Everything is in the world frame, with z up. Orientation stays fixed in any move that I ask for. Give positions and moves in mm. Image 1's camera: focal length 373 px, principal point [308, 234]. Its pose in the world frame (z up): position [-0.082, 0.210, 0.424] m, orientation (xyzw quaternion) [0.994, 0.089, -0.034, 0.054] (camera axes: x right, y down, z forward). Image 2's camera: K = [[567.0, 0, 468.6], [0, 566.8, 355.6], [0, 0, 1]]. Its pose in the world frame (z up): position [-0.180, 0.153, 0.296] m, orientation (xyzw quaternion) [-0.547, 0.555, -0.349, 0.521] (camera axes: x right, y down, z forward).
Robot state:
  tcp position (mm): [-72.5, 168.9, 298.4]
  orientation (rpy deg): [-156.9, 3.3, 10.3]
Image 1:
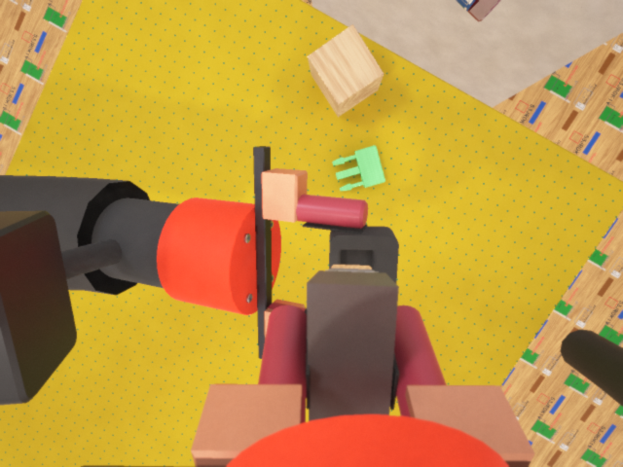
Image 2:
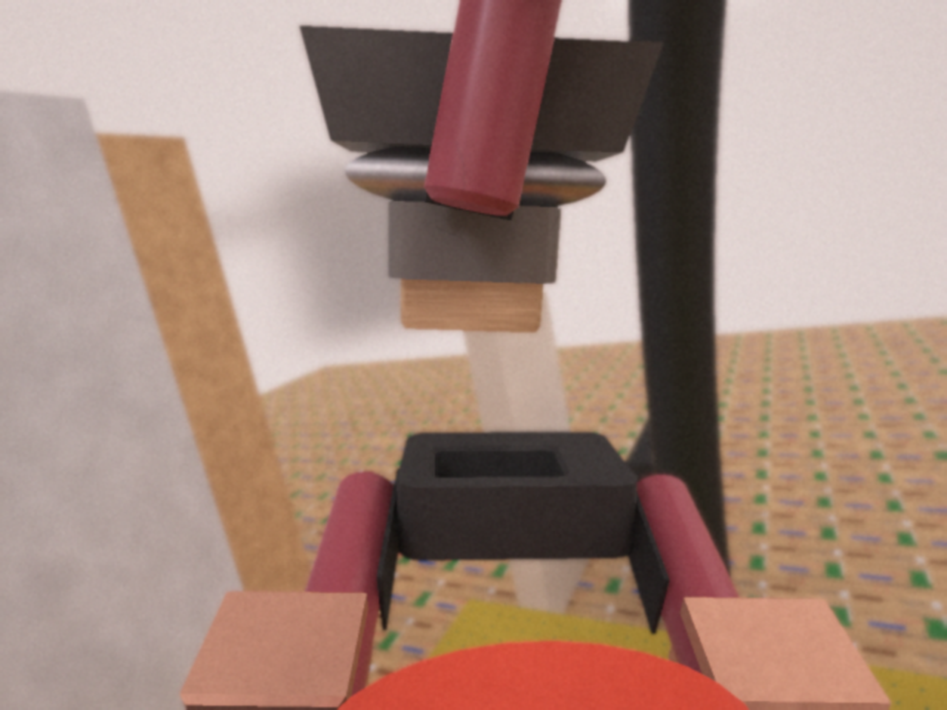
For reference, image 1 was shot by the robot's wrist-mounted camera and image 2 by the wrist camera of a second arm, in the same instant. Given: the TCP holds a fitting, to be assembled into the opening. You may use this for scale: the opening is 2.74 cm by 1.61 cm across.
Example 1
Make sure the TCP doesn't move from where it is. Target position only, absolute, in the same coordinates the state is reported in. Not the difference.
[-72.5, 168.9, 298.4]
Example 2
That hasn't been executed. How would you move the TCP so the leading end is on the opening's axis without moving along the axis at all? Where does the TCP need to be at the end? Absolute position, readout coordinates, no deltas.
[-67.2, 163.7, 297.1]
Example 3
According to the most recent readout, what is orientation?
[-156.9, 3.3, 10.3]
